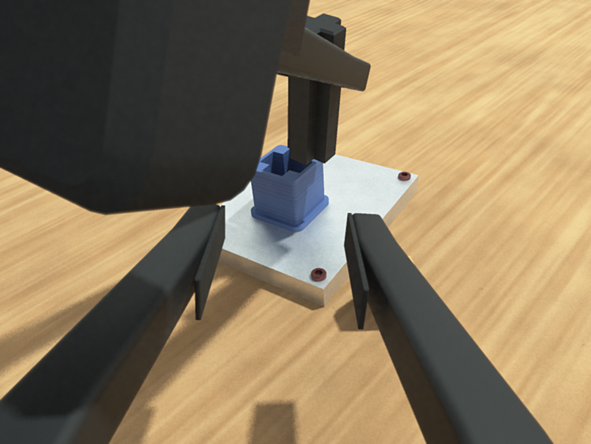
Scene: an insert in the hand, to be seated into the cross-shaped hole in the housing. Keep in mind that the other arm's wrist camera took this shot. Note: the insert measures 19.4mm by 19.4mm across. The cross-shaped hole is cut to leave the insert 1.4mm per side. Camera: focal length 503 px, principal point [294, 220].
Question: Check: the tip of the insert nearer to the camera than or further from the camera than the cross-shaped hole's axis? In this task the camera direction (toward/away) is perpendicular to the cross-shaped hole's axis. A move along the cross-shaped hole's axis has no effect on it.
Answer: Nearer
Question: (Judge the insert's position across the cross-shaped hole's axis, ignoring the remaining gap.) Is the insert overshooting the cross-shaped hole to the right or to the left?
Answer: right
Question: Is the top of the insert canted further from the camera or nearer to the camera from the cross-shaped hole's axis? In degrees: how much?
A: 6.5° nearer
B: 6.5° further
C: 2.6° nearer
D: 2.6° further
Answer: A
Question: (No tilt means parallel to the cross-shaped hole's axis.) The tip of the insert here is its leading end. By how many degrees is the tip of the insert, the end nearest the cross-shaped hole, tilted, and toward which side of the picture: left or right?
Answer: 4.8° to the left
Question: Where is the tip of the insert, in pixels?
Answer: [311, 152]
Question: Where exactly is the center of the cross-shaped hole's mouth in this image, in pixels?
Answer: [286, 161]
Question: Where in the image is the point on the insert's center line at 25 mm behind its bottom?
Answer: [313, 100]
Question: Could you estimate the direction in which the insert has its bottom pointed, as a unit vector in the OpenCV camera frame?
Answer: [-0.02, 0.74, 0.68]
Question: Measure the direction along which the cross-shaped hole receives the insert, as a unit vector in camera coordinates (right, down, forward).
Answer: [0.07, 0.80, 0.59]
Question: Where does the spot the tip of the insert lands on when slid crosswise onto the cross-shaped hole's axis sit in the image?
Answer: [284, 145]
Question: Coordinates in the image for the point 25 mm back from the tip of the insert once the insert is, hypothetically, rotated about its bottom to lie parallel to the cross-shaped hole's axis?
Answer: [308, 97]
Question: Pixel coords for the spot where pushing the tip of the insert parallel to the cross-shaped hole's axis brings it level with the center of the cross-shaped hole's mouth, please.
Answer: [312, 169]
